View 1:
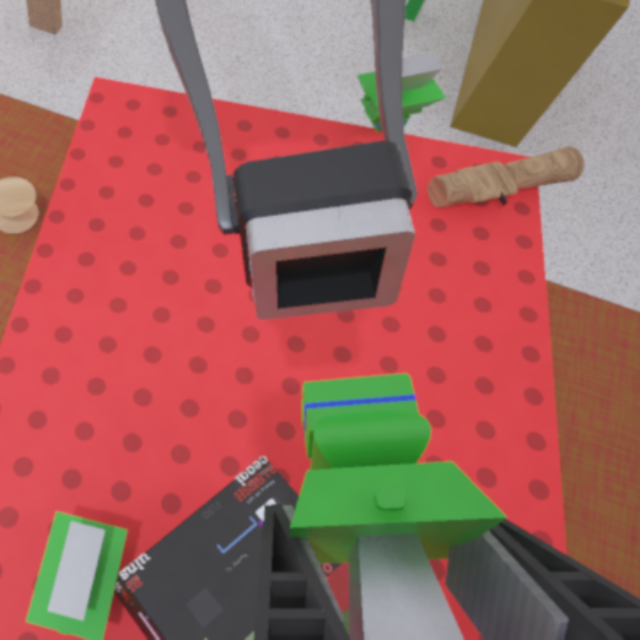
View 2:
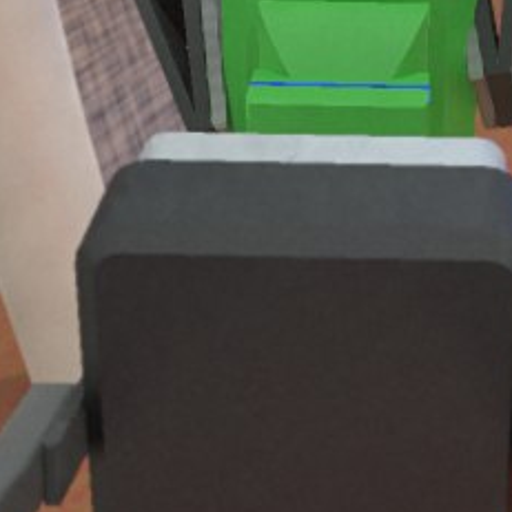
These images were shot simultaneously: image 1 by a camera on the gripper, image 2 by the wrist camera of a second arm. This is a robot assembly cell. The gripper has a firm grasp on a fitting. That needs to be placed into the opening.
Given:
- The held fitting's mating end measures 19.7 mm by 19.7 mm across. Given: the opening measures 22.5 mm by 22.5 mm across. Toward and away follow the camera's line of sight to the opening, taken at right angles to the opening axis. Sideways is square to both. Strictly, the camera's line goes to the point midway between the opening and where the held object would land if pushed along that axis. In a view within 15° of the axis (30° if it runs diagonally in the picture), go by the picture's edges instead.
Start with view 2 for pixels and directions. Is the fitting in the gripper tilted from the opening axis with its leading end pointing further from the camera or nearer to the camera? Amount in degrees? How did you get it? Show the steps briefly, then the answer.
Leading end at (336, 185)
30 mm back along its center line: (350, 92)
If it were straight, that would be at (349, 91)
The difference has a component of 1.0 px further from the camera
At about 7.36 px/mm, that's 1.0 / 7.36 = 0.1 mm
Its rear end leans asin(0.1 / 30) = 0° that way
Answer: 0 deg
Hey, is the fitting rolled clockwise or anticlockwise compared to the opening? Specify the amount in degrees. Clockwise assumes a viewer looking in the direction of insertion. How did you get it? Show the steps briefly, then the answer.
Across its leading end, its midline runs from (251, 183) to (422, 187)
Matched to the opening, that would run from (251, 183) to (422, 187)
So it's rolled about 0°
Answer: 0 deg
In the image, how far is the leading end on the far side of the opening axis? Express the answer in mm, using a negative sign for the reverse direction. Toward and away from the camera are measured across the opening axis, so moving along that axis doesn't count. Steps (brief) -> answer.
View 2: leading end at (336, 185), opening at (324, 297)
View 1: leading end at (351, 394), opening at (328, 280)
Let g be the gap along the axis, d the offset away from view 2's camera, and s the offset to the right in view 2
s ≈ -0.2 mm
In view 2 it looks 12.3 mm out along the axis: 0.47 g - 0.88 d = 12.3
In view 1 it looks 23.7 mm out along the axis: 0.88 g + 0.48 d - 0.01 s = 23.7
Solving: g = 26.8 mm, d = 0.3 mm
Answer: 0.3
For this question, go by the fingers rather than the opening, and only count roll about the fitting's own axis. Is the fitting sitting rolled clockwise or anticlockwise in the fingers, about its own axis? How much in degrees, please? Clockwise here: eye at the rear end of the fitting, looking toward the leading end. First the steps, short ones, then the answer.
Across its leading end, its midline runs from (251, 183) to (422, 187)
Square in the fingers, that would run from (254, 201) to (420, 169)
So it's rolled about 13° anticlockwise
Answer: 13 deg anticlockwise
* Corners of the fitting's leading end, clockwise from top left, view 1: (304, 381), (406, 372), (393, 405), (303, 412)
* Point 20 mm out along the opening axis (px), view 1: (344, 362)
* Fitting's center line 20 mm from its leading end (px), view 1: (369, 493)
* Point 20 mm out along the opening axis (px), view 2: (335, 209)
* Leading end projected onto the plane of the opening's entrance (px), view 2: (321, 300)
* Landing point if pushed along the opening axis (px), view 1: (328, 280)
